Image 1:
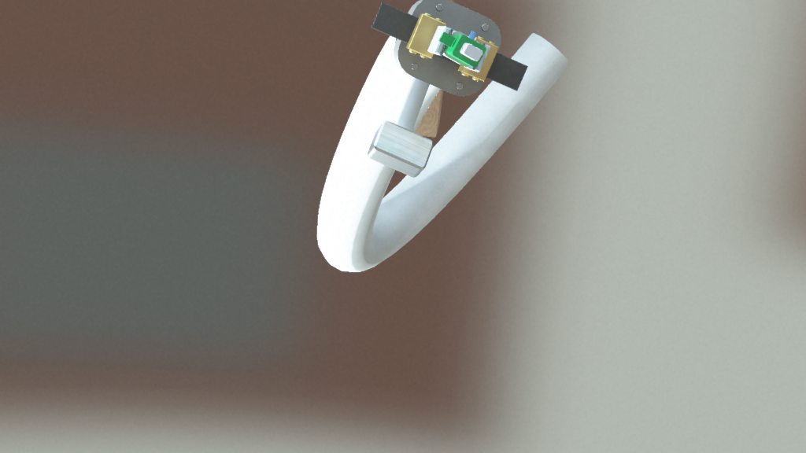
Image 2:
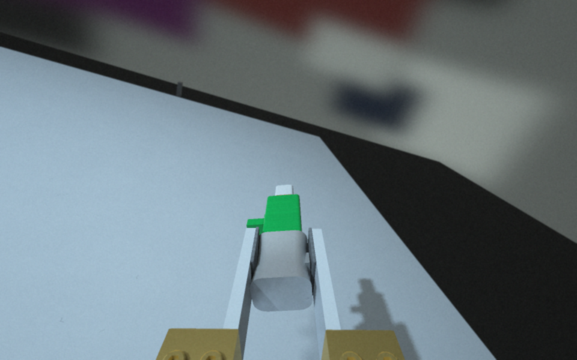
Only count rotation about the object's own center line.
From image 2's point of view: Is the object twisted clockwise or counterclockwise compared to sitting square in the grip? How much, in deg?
6° counterclockwise
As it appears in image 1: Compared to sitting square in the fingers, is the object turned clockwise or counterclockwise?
clockwise
